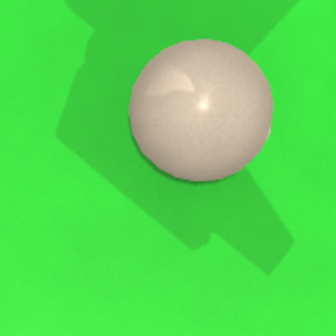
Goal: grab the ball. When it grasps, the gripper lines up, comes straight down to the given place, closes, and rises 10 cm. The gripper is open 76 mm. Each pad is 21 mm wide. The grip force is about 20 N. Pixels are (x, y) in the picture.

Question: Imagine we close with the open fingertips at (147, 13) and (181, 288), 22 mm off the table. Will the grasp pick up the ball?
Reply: Yes
